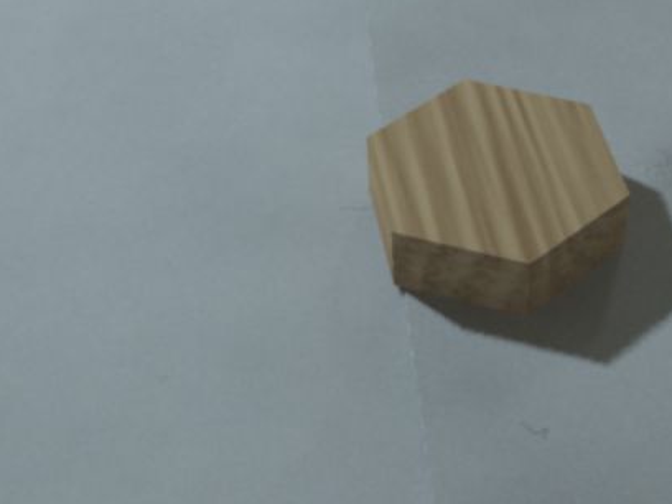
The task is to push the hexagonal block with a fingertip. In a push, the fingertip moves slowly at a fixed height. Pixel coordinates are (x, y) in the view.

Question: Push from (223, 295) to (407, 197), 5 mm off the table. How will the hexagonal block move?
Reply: It slides, and turns clockwise by about 10° (seen from above).
